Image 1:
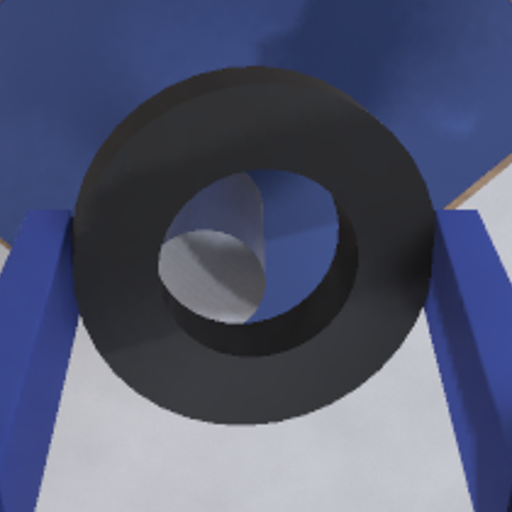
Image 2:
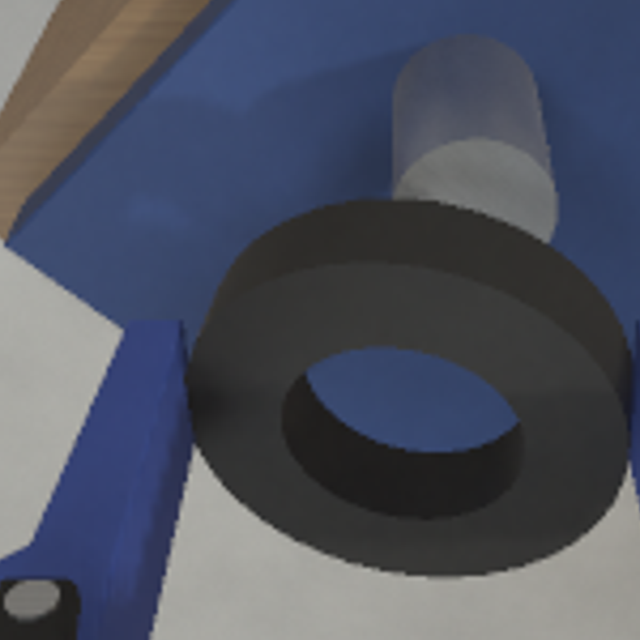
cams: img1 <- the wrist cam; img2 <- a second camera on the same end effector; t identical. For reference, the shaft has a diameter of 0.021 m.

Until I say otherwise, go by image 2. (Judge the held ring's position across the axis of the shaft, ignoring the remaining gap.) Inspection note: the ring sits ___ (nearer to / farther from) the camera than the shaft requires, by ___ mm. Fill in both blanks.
Farther from, 14.9 mm
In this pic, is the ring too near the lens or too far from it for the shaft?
Too far
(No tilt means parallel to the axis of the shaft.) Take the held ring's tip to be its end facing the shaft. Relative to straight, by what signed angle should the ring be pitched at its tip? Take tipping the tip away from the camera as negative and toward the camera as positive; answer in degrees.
-5°
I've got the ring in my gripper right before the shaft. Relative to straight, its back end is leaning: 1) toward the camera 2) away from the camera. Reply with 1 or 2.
2
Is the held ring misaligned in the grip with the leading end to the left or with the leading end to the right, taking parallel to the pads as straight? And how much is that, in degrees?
10° right
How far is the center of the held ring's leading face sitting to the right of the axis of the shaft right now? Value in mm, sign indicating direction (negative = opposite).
-8.1
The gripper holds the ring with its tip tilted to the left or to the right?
The tip is tilted to the right.
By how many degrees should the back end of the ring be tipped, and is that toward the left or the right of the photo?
10°, toward the right.
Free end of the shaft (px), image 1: (205,283)
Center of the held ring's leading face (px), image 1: (246,238)
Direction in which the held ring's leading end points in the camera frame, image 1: [-0.17, -0.40, 0.90]
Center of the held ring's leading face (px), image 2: (417,371)
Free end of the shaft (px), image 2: (474,214)
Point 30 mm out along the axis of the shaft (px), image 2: (486,360)
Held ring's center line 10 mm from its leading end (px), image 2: (404,428)
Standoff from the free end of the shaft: 12.4 mm
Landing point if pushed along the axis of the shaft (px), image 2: (416,314)
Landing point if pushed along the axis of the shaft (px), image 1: (246,203)
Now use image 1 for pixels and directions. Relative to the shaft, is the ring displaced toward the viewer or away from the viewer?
Toward the viewer
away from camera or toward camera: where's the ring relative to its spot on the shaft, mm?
toward camera, 15.7 mm
